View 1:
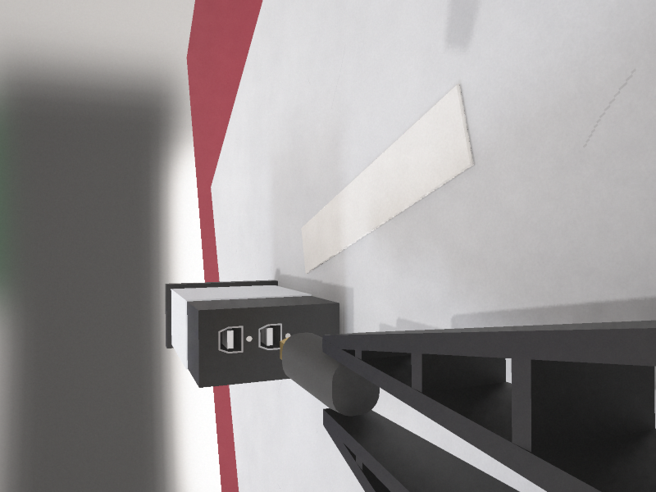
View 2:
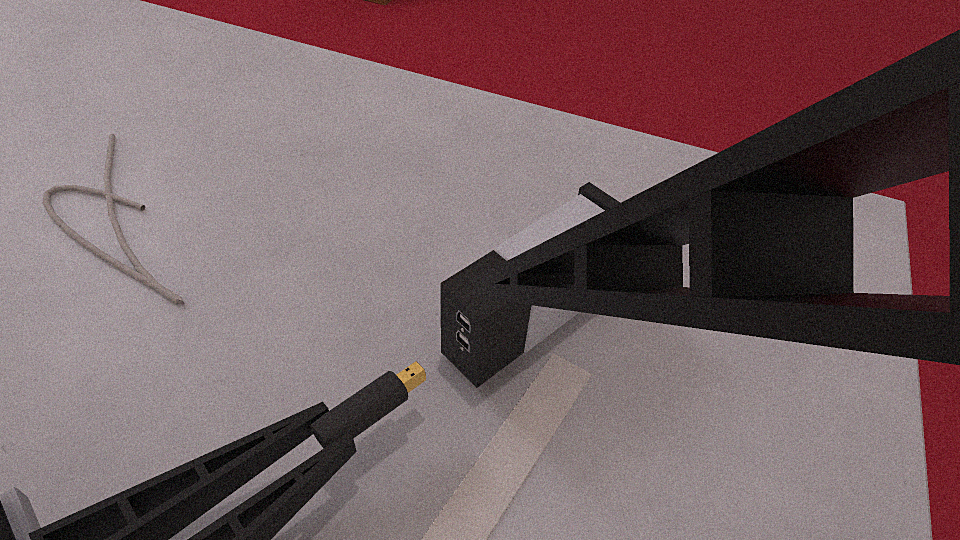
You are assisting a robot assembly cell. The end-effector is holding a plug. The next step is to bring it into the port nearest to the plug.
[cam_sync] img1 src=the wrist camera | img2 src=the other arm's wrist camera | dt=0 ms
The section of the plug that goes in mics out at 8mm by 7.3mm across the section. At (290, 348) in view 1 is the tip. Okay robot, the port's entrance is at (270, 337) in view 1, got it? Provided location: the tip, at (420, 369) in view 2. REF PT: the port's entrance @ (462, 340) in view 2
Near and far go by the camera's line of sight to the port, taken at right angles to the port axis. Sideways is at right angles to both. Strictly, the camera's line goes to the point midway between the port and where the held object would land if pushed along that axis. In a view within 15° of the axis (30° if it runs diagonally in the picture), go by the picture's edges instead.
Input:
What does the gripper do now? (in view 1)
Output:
It's lined up and straight, so push it straight in.
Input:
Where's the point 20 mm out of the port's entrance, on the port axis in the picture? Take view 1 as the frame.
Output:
(286, 346)
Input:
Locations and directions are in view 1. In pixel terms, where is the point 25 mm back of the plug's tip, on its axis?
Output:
(317, 364)
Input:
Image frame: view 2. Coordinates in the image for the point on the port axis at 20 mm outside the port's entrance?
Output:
(428, 363)
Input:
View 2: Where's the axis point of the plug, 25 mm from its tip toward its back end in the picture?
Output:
(374, 402)
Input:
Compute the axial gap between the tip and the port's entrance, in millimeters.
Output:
24.5
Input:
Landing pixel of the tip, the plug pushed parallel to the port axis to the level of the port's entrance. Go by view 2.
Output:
(462, 340)
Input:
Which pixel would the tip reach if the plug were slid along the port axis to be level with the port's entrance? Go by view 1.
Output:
(270, 337)
